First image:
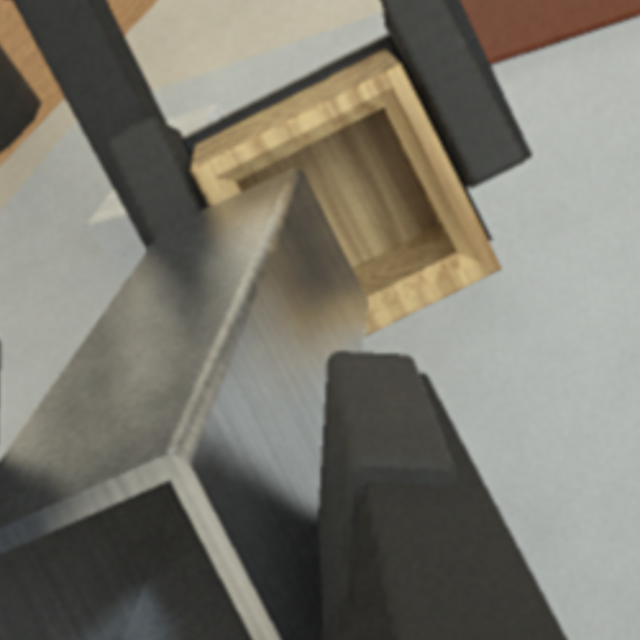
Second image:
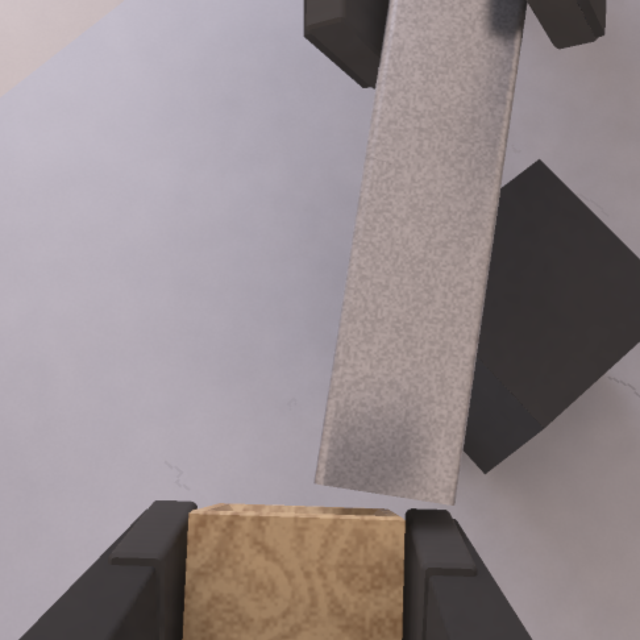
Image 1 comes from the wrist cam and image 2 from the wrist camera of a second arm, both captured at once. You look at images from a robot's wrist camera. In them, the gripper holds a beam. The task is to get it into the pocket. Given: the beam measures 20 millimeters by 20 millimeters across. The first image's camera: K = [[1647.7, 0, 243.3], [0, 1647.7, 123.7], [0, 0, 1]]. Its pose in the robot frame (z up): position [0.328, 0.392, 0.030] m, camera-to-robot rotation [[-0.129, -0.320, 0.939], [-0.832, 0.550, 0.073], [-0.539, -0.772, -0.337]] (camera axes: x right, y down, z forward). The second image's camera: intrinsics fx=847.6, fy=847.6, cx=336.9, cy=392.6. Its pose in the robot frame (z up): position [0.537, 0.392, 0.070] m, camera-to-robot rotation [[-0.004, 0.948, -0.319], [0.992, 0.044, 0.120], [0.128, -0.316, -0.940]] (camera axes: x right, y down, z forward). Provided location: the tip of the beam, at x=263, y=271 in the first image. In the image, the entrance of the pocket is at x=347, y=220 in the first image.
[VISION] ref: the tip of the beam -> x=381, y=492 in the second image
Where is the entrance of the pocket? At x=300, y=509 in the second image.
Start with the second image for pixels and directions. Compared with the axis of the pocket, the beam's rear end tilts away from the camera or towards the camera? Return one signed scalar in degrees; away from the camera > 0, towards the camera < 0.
-1

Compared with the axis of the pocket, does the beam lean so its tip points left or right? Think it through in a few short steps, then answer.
Tip at x=381, y=492
50 mm back along its center line: x=429, y=169
If it were straight, that would be at x=390, y=168
The difference has a component of 39.3 px right
At about 6.47 px/mm, that's 39.3 / 6.47 = 6.1 mm
Its rear end leans asin(6.1 / 50) = 7° that way, so its tip points left
Final answer: Left

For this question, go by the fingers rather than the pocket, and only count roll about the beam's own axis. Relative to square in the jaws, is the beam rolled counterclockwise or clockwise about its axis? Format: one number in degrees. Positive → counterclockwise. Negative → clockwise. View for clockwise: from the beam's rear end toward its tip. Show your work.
Across its tip, its midline runs from x=315, y=481 to x=447, y=502
Square in the fingers, that would run from x=324, y=482 to x=442, y=502
So it's rolled about 30° counterclockwise
Final answer: 30

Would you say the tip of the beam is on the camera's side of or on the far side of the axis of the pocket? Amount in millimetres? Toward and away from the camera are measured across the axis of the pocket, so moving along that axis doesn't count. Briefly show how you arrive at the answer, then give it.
Tip at x=381, y=492, pocket at x=300, y=509
Gap along the axis ≈ 3.0 mm
Pushed straight in, it lands at x=380, y=512
Its miss has a component of 0.2 px away from the camera
Scale that way ≈ 0.29 px/mm
Offset = 0.2 / 0.29 = 0.7 mm
Final answer: Far side, 0.7 mm
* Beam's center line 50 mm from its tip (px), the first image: x=206, y=412
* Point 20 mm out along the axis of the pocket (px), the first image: x=359, y=254
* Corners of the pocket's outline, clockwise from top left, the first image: x=235, y=184, x=385, y=108, x=459, y=255, x=310, y=329
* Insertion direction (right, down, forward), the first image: [0.00, -0.13, 0.99]
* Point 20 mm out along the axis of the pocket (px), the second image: x=305, y=376
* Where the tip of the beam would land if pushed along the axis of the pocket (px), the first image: x=262, y=266
